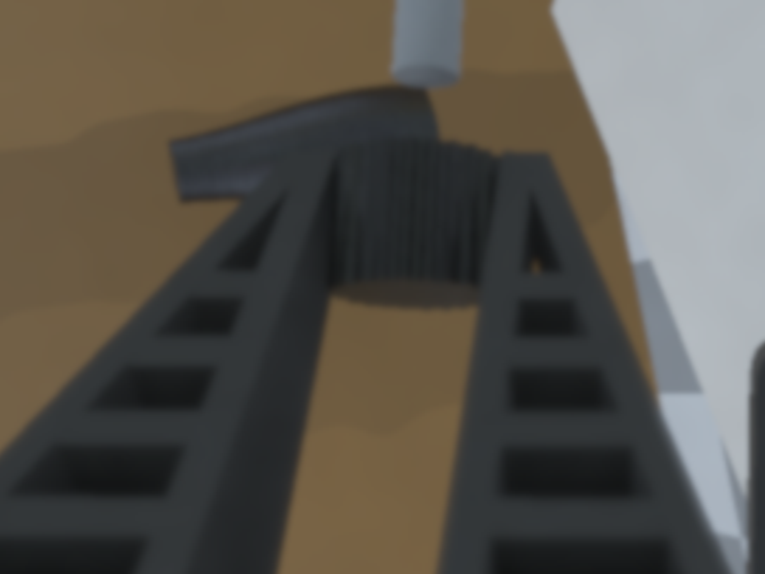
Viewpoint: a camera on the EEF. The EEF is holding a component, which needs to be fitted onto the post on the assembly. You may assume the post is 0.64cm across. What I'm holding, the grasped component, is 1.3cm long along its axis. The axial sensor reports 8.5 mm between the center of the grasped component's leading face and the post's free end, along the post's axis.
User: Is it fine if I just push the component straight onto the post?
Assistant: Yes. It's lined up and straight, so push it straight on.
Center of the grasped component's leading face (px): [421, 161]
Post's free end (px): [426, 77]
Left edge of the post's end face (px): [392, 74]
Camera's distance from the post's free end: 13.0 cm
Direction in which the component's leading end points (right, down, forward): [0.00, -0.97, 0.23]
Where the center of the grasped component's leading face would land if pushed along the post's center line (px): [425, 77]
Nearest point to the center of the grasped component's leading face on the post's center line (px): [422, 161]
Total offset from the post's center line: 0.0 mm
